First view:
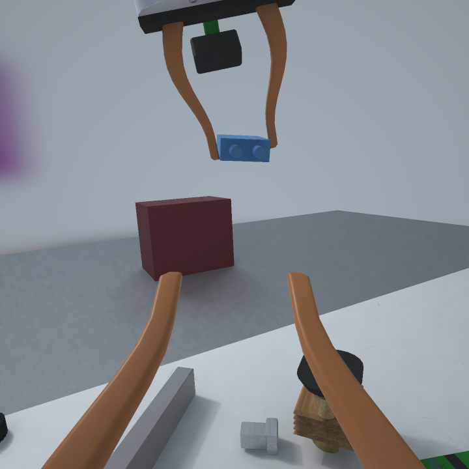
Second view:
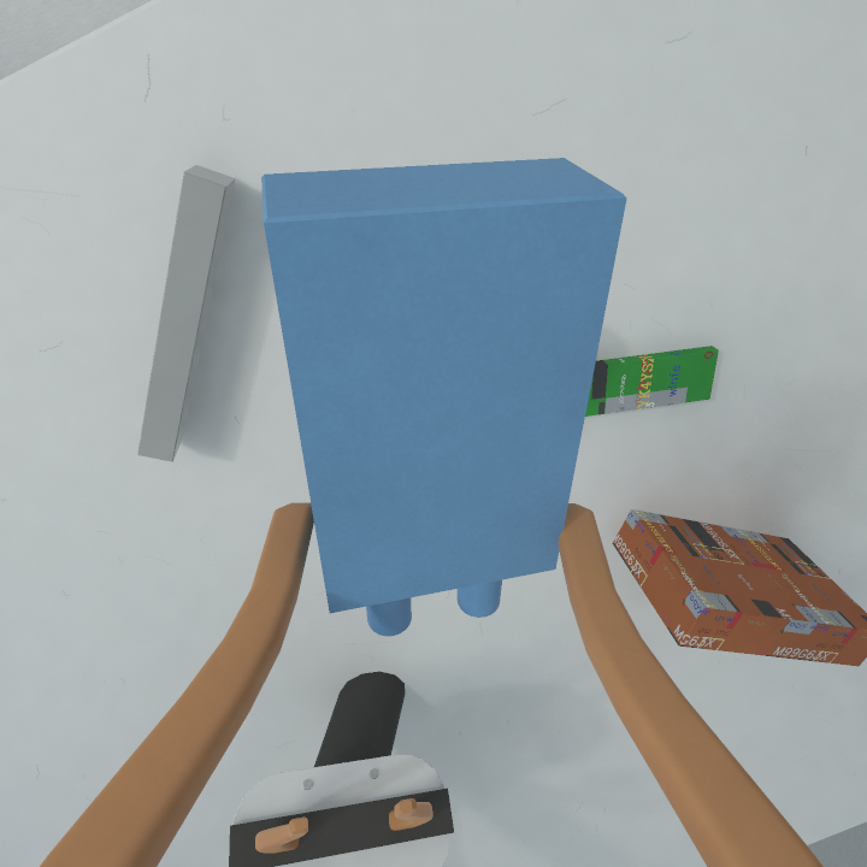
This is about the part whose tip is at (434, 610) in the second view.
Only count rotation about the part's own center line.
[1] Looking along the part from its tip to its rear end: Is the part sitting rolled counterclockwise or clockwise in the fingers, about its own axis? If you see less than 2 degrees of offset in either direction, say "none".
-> clockwise
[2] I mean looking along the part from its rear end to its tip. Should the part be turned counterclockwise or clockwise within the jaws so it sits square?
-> clockwise
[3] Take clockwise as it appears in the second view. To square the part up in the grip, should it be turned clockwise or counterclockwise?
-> clockwise
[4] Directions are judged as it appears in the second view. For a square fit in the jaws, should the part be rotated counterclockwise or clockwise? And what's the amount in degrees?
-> clockwise, 14 degrees
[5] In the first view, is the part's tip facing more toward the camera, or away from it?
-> toward
